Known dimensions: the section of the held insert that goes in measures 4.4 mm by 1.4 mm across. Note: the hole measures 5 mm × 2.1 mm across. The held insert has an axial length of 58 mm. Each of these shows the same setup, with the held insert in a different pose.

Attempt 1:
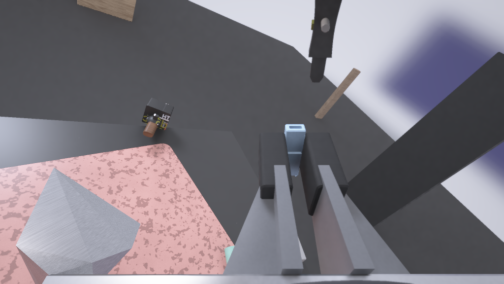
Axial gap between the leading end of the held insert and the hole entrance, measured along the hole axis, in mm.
18.9 mm

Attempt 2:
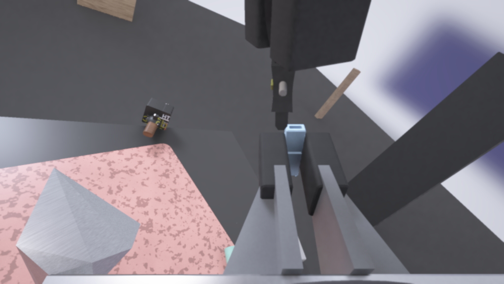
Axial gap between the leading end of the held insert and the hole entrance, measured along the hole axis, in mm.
3.4 mm

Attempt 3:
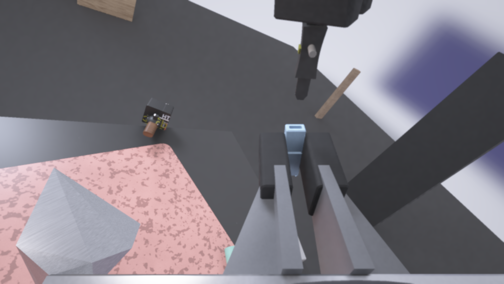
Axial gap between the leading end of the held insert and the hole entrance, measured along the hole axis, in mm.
11.1 mm

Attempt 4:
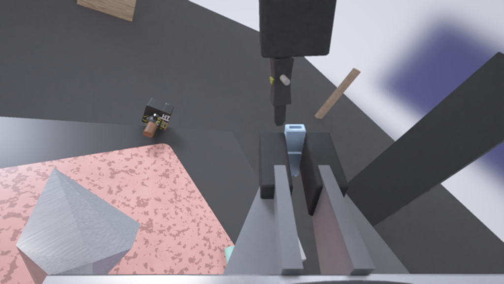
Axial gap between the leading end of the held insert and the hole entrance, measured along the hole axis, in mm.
0.2 mm

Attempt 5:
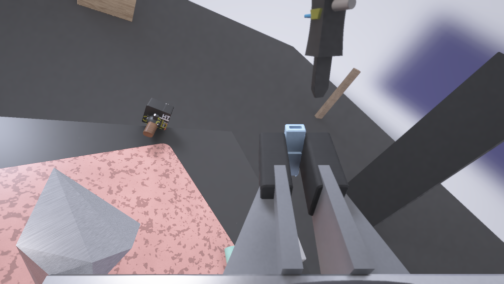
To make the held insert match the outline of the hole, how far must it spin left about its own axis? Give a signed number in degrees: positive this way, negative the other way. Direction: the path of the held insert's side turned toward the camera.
+22.8
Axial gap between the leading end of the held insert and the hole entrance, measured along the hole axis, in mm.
24.8 mm

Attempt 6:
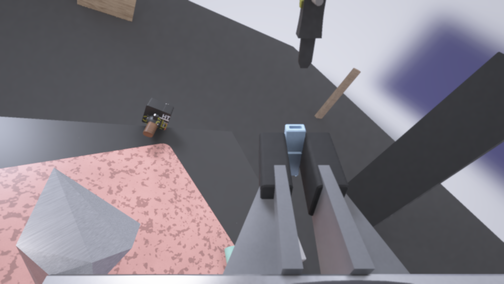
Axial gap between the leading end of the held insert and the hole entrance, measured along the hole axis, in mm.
23.8 mm

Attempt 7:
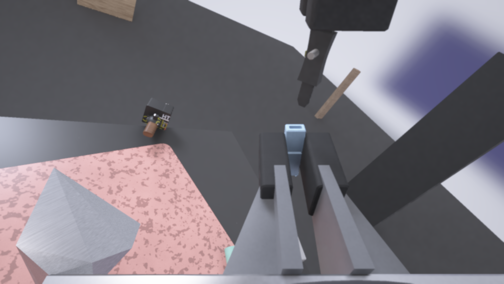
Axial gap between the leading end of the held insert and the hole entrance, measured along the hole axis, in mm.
9.6 mm

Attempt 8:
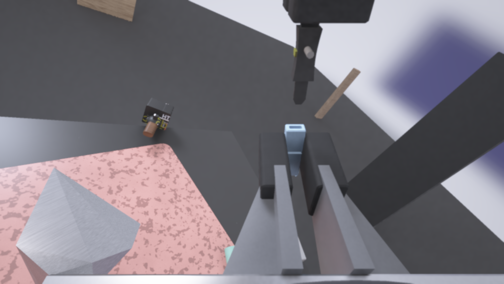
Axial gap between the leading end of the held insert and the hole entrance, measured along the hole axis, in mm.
10.4 mm
